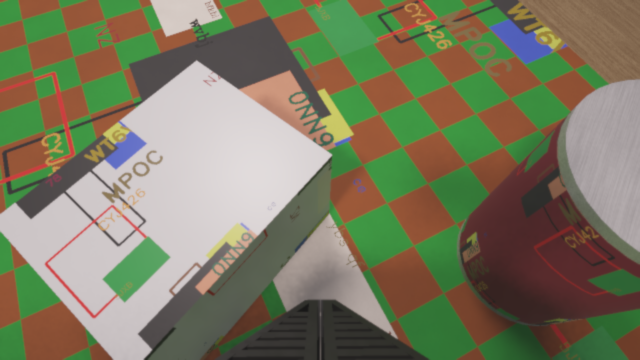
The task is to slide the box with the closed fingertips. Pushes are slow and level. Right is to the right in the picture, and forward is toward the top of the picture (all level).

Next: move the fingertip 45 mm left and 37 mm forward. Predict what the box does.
It slides along with almost no turn.

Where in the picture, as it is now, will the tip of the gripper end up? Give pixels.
(214, 225)

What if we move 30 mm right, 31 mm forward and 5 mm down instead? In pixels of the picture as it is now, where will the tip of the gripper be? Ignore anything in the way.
(389, 242)

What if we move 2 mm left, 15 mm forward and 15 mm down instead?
(315, 284)

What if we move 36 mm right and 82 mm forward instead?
(395, 135)

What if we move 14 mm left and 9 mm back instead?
(283, 344)

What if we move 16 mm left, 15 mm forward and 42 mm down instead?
(288, 294)

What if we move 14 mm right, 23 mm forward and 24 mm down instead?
(350, 270)

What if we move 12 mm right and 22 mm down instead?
(349, 323)
